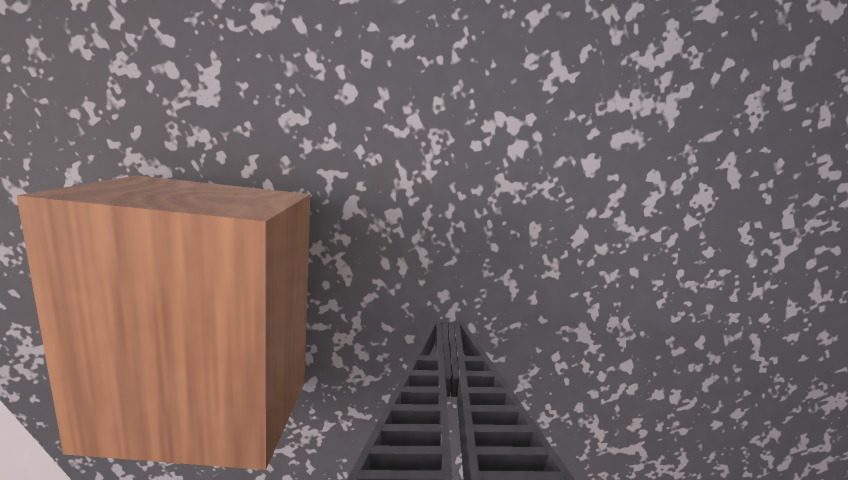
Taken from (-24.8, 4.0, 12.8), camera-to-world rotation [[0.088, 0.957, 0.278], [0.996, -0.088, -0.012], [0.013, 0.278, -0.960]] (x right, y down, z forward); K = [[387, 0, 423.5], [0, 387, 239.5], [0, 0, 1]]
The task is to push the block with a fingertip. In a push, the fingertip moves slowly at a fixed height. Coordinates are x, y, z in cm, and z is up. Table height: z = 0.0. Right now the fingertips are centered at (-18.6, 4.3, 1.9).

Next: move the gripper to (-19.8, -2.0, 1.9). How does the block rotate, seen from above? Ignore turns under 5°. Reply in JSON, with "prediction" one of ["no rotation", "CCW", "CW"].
{"prediction": "no rotation"}

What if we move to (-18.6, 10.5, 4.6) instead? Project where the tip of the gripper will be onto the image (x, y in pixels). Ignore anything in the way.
(705, 364)
